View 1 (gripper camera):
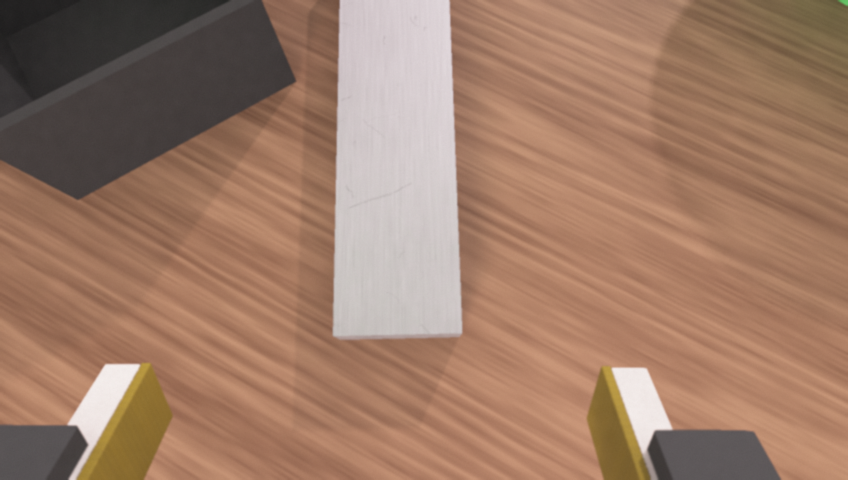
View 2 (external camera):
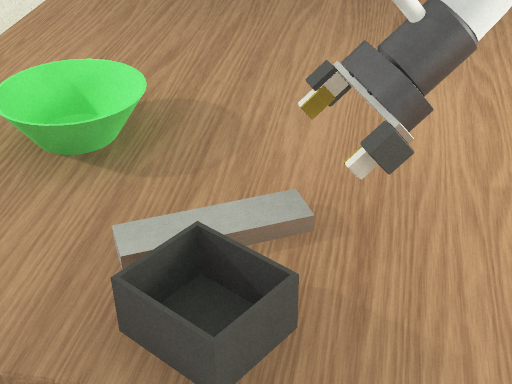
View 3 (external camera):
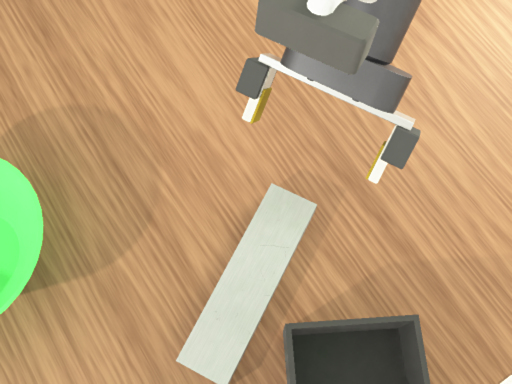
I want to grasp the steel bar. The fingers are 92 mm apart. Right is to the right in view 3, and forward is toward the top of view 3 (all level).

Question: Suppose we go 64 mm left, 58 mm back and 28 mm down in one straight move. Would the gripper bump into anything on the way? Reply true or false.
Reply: false
